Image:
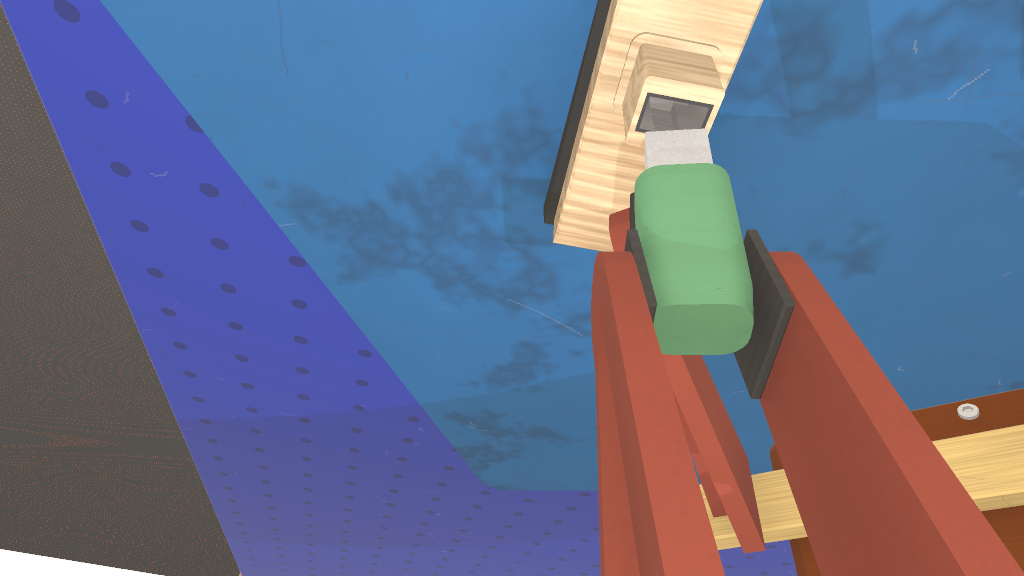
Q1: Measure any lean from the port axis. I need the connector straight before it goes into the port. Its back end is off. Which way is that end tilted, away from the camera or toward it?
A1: Away from the camera.
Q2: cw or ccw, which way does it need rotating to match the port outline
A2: cw
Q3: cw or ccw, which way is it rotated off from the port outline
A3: ccw
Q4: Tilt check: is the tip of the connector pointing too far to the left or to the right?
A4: right
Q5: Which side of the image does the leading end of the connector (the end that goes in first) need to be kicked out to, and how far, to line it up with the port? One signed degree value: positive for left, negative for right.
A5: 3°
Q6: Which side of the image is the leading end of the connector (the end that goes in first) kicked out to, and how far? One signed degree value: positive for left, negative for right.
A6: -3°
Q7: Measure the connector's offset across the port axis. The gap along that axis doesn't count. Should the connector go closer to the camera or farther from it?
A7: Closer
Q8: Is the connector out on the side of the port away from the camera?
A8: Yes
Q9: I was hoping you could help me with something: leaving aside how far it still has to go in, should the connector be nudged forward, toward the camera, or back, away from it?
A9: forward
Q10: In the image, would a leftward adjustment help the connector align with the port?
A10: No
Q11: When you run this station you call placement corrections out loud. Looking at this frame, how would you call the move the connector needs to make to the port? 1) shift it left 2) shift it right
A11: 2
